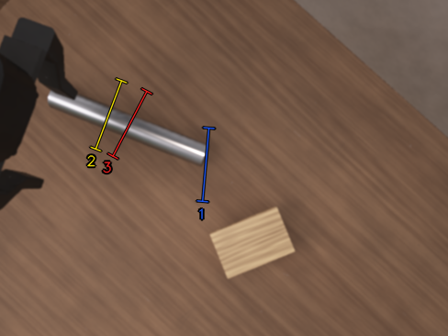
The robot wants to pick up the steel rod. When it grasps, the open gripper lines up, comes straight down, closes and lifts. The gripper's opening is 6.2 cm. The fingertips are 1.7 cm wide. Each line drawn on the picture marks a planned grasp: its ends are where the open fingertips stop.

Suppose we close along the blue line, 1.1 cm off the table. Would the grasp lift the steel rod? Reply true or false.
false
